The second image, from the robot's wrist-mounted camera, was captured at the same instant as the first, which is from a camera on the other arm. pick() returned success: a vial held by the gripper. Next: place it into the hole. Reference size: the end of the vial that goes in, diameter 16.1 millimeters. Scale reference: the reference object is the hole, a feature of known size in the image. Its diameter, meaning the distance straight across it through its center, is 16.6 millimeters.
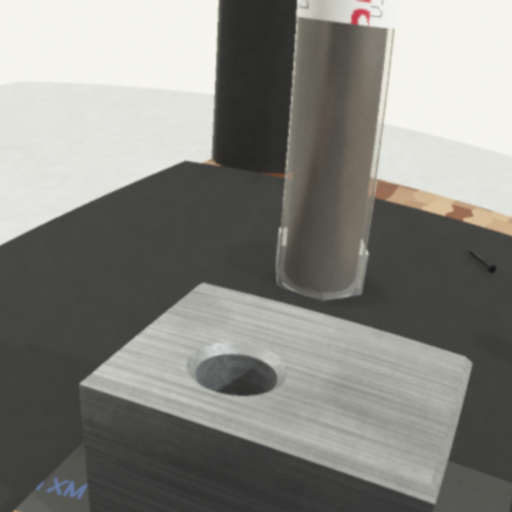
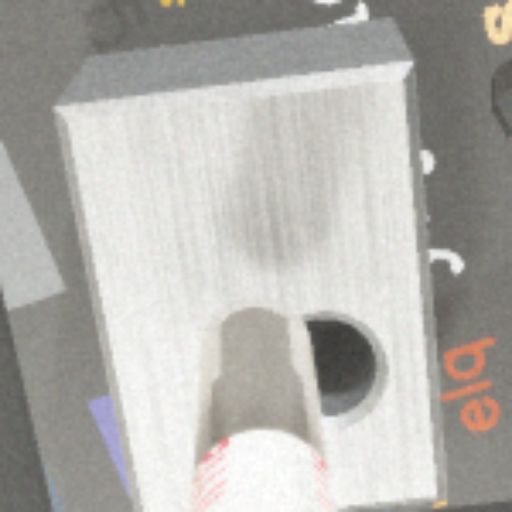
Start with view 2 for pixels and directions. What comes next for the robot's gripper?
Shift the vial 1.0 cm right and 1.1 cm away from the camera. Then slide it straight in.

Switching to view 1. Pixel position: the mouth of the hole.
[237, 367]

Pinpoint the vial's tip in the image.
[318, 281]

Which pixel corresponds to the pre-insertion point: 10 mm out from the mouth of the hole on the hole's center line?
[240, 323]

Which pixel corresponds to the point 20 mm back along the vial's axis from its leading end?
[330, 182]

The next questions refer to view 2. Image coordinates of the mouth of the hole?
[324, 372]

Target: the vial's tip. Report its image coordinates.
[255, 349]

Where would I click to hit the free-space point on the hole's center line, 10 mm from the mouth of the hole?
[326, 395]

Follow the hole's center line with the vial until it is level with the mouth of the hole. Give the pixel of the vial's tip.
[257, 309]

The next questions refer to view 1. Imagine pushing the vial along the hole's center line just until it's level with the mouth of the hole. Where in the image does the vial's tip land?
[306, 362]

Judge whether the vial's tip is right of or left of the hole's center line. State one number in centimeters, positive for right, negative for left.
+1.4

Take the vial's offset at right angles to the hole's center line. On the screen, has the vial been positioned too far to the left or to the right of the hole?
It has been positioned too far to the right.
